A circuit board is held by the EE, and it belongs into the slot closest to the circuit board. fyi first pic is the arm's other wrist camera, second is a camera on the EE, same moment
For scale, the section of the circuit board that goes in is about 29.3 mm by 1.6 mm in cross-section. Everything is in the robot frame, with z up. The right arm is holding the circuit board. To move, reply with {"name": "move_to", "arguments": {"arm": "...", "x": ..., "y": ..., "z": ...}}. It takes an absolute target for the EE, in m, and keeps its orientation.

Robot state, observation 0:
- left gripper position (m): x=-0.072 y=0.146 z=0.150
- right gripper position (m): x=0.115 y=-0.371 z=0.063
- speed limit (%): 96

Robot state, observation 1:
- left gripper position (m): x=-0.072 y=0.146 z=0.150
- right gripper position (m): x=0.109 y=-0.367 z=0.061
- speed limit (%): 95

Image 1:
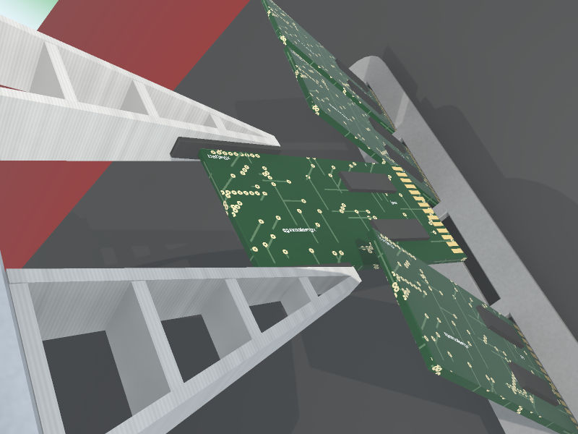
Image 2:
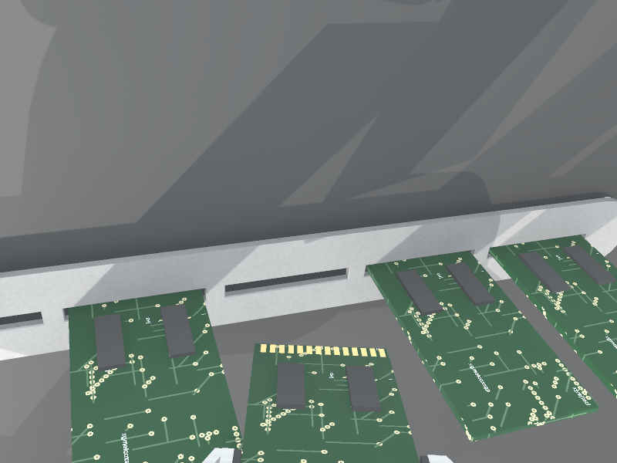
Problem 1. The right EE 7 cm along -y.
{"name": "move_to", "arguments": {"arm": "right", "x": 0.109, "y": -0.437, "z": 0.061}}
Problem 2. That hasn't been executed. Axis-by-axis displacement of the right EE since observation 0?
x=-0.006 y=0.004 z=-0.002
